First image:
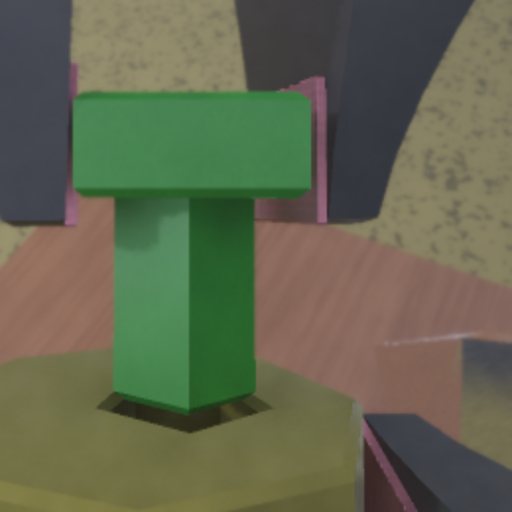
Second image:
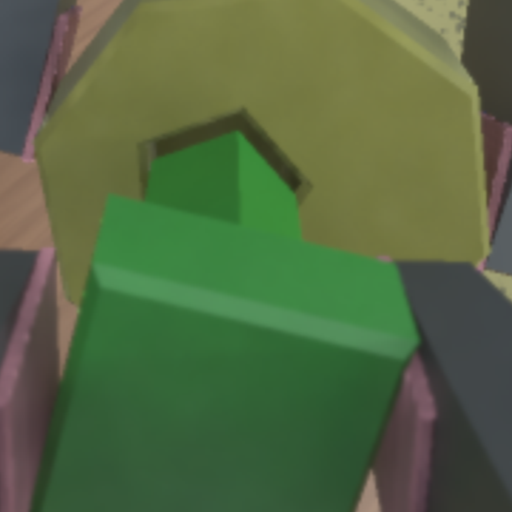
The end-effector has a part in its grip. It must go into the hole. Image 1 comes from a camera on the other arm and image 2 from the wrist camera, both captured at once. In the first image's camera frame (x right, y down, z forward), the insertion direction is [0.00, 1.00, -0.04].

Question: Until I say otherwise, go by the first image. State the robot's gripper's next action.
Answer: It's lined up and straight, so push it straight in.

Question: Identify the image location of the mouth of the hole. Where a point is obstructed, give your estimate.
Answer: [182, 398]

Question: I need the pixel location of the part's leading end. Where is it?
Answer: [182, 393]

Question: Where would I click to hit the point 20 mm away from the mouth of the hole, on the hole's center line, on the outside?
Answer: [182, 230]

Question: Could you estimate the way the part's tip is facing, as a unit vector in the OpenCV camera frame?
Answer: [0.00, 1.00, -0.04]

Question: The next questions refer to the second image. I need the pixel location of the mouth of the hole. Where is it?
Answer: [218, 190]

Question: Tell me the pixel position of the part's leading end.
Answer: [217, 193]

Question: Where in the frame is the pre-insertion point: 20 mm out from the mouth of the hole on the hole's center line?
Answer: [217, 312]

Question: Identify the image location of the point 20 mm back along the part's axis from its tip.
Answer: [215, 316]

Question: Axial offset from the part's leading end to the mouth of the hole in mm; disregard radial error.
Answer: 0.6 mm

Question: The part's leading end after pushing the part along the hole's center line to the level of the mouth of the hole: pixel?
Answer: [217, 190]

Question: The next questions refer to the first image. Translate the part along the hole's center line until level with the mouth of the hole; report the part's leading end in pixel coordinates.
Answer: [182, 398]
